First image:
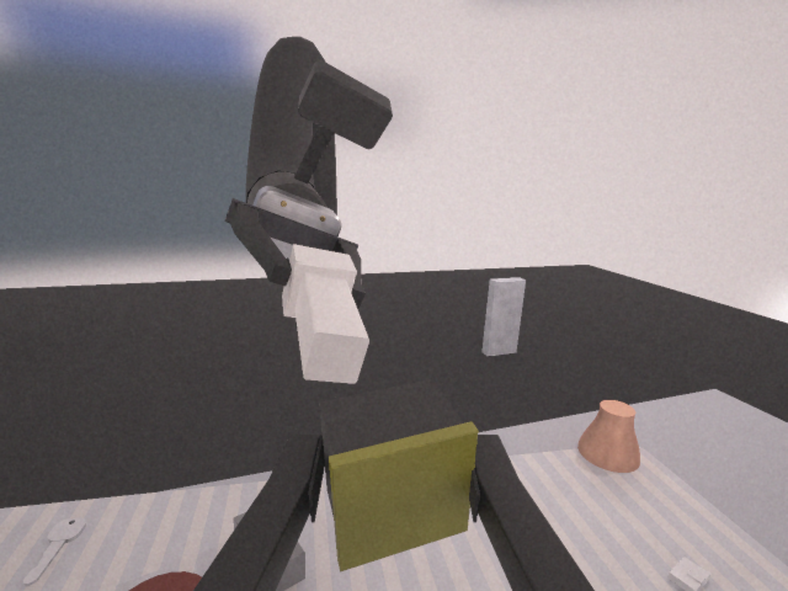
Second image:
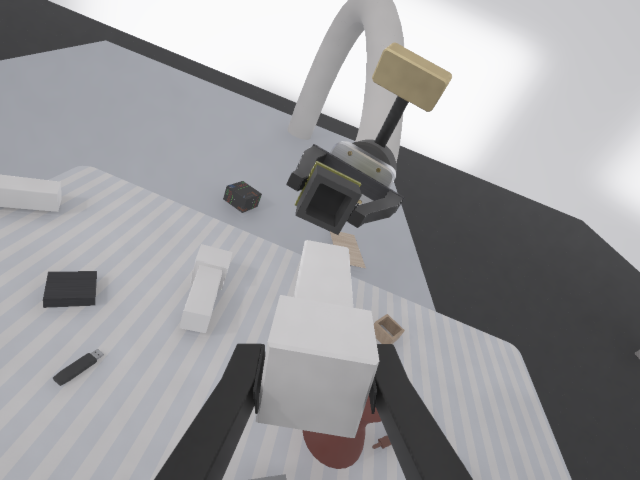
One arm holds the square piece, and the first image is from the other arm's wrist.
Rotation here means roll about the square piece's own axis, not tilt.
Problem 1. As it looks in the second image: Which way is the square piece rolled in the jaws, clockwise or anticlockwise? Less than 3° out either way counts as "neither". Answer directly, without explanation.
clockwise

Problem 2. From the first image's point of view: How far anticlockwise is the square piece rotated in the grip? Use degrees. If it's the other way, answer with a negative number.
10

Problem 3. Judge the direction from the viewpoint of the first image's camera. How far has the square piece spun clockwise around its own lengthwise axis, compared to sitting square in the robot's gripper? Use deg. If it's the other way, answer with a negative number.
-10
